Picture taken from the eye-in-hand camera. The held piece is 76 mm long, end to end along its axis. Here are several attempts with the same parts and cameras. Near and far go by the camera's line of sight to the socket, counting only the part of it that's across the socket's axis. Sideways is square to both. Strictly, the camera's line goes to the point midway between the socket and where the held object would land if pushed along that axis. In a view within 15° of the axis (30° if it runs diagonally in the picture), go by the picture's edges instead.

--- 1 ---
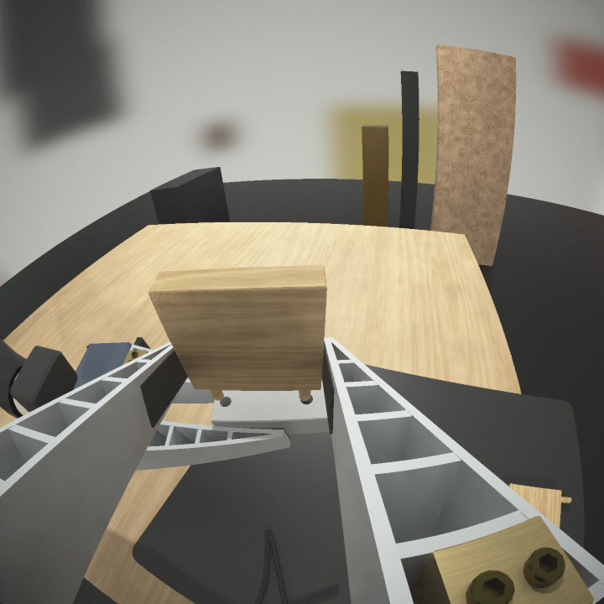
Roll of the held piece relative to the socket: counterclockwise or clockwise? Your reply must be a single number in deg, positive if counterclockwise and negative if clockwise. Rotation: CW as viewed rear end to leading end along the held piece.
0

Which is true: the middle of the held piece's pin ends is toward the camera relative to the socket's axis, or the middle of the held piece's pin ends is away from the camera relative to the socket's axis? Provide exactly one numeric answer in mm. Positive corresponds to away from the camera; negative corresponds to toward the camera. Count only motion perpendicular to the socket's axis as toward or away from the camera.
-2.1

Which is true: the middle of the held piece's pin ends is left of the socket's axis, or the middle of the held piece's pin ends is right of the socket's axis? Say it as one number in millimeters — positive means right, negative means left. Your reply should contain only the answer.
-1.3

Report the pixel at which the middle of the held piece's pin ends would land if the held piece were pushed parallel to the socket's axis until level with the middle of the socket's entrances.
(264, 404)

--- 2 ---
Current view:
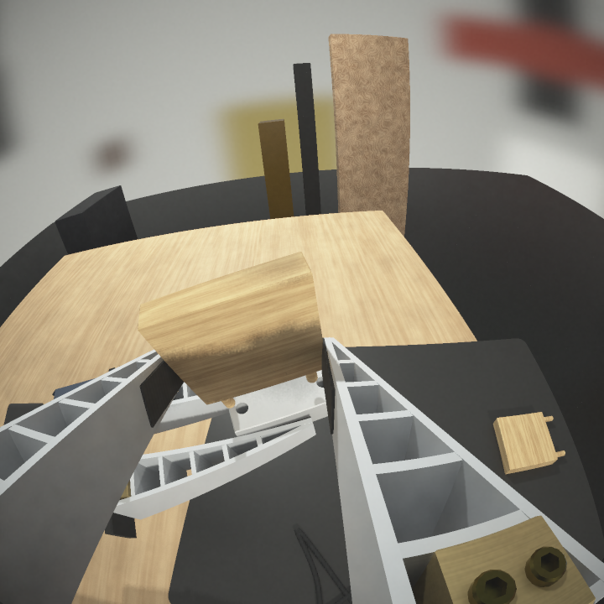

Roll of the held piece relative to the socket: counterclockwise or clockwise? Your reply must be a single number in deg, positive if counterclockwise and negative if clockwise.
-4

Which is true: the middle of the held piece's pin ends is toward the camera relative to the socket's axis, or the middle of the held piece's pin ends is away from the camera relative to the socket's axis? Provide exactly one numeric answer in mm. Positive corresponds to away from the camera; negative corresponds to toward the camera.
1.8

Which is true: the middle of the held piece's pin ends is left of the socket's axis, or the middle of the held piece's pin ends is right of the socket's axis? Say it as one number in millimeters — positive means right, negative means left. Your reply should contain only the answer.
-5.4

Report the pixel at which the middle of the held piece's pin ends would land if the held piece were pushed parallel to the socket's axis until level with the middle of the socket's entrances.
(271, 394)

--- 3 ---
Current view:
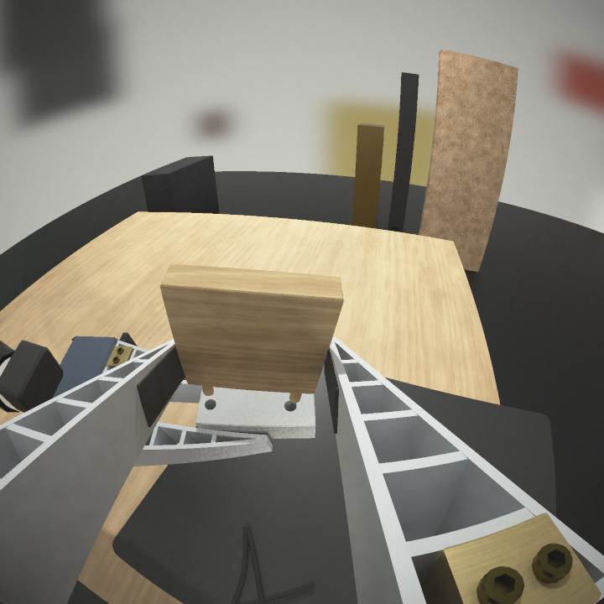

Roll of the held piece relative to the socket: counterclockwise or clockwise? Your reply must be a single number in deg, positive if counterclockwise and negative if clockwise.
0

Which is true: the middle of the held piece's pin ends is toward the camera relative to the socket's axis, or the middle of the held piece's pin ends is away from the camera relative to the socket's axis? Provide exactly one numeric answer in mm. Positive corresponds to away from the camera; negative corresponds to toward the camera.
-1.0

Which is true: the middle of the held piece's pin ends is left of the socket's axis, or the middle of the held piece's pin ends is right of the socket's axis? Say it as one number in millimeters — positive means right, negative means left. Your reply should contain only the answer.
2.6

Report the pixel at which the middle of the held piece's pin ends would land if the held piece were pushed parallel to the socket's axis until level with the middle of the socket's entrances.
(254, 405)

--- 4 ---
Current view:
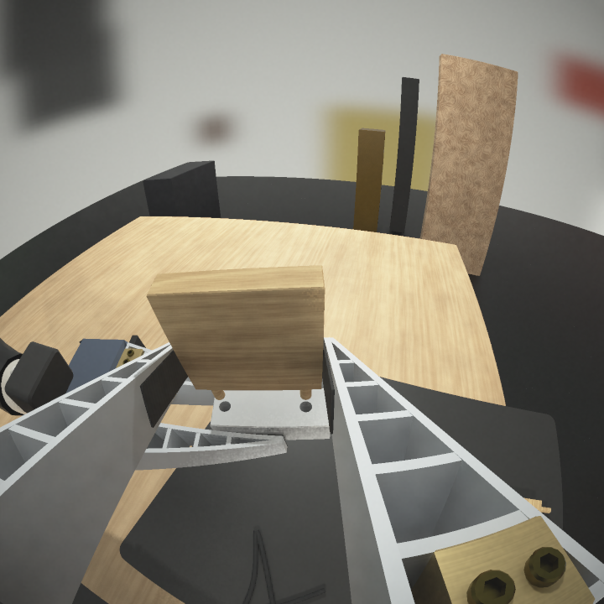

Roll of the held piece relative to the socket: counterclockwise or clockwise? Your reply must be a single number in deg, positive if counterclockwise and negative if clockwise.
0

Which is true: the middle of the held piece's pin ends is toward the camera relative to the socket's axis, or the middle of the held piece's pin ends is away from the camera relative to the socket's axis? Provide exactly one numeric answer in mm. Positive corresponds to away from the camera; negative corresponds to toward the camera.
0.0

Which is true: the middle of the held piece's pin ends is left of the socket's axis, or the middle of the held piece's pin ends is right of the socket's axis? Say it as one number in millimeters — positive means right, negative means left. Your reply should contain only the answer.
0.1

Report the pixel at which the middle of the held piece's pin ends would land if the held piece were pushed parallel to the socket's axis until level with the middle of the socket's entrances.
(264, 407)

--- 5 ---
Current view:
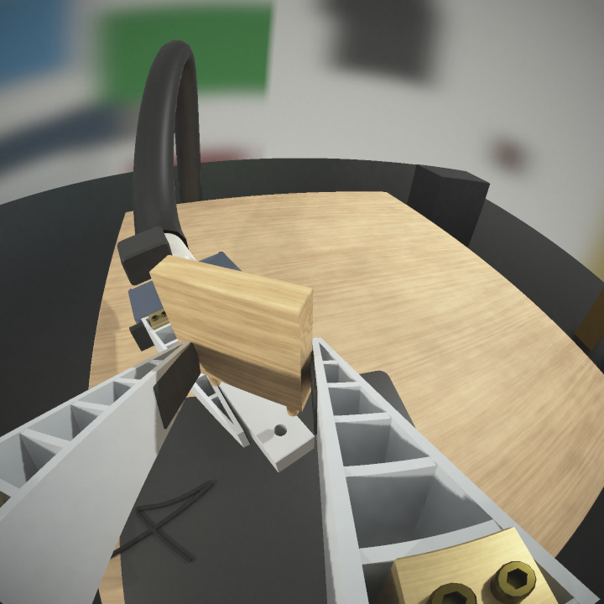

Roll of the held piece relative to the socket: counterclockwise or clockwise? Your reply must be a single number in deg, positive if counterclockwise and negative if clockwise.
31

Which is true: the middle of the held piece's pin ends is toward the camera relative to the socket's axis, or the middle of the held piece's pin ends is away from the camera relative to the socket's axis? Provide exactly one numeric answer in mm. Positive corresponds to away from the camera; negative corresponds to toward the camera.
-2.6

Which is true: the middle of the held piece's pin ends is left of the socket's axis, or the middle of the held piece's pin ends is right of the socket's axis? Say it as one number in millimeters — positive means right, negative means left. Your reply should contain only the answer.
-1.5

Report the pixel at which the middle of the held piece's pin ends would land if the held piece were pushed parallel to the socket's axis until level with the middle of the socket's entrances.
(254, 404)

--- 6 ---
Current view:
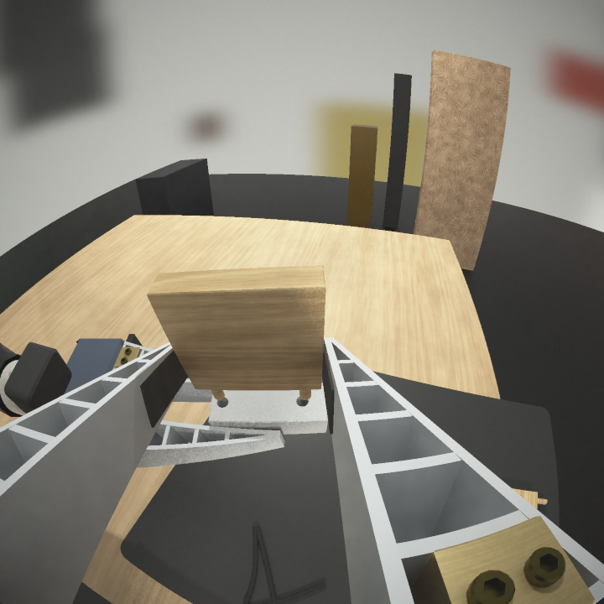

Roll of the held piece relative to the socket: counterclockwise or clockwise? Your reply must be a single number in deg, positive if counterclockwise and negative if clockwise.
-1

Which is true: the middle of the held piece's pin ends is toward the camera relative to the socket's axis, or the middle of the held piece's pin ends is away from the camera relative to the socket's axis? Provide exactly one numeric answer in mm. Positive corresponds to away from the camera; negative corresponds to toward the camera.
-3.6

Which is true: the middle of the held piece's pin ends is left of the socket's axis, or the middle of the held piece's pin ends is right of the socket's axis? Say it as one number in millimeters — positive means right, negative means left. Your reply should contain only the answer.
0.7

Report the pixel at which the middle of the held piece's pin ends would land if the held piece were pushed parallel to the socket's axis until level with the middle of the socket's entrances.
(264, 407)

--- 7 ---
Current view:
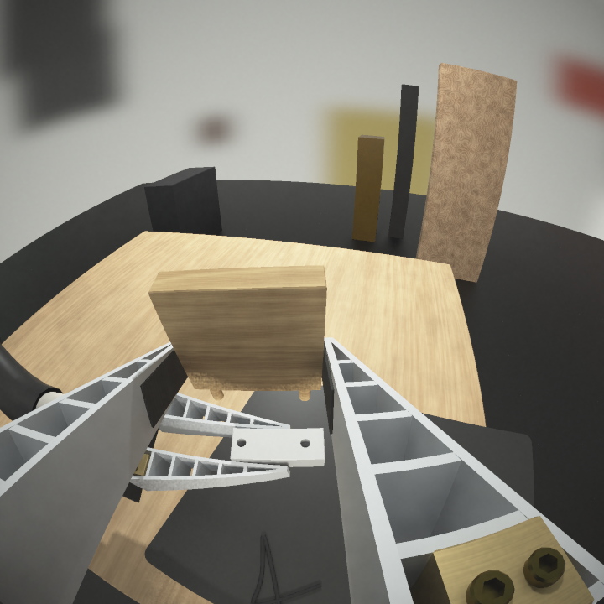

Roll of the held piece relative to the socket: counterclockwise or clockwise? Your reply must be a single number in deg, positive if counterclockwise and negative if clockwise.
0

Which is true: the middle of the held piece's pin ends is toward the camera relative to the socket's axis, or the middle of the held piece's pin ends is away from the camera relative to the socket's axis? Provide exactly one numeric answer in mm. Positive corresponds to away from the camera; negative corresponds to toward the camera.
0.0

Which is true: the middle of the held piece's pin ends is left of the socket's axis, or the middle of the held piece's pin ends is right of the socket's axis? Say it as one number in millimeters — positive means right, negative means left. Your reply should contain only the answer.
0.0

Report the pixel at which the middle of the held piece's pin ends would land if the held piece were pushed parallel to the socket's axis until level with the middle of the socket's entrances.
(273, 443)

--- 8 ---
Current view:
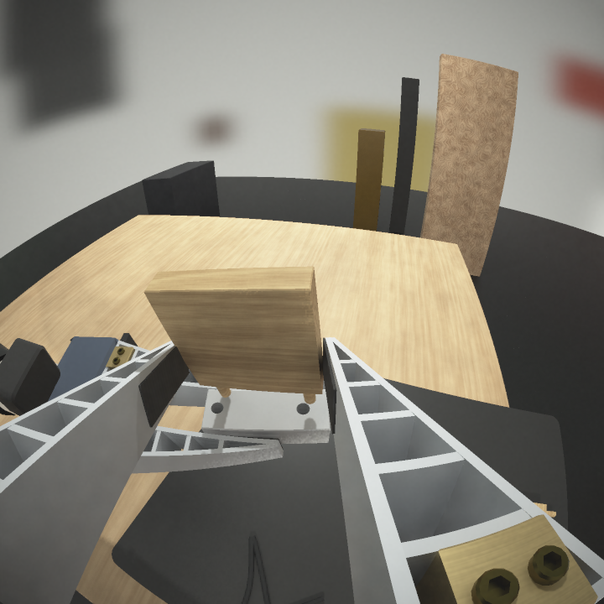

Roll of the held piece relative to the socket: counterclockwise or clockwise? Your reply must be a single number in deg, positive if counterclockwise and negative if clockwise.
-8

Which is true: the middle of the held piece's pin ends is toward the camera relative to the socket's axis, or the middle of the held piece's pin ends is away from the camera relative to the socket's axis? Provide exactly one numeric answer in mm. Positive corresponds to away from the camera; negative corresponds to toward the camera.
3.9

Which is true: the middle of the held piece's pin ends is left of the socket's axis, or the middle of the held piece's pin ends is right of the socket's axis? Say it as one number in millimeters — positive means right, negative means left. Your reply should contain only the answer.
5.1

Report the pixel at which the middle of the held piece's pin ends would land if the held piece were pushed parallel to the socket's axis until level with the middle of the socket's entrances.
(267, 400)
